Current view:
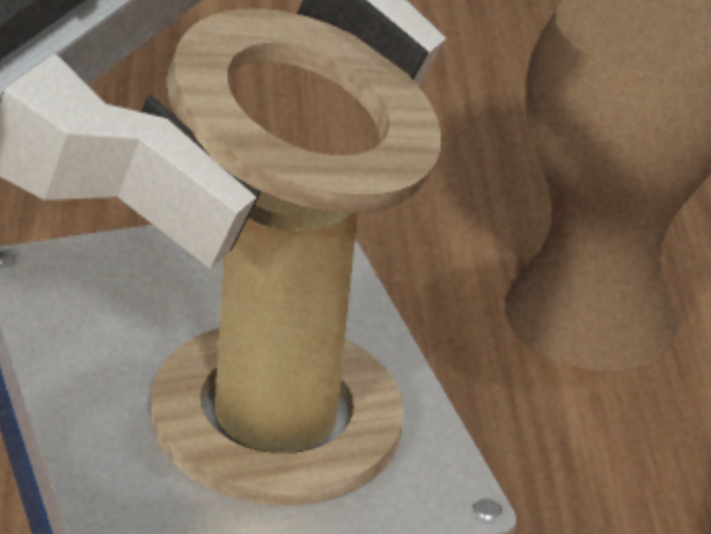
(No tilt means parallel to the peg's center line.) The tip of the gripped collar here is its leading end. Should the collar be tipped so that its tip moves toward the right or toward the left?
Its tip should move toward the right.
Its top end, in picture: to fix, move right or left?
left
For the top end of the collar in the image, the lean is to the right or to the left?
right
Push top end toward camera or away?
away
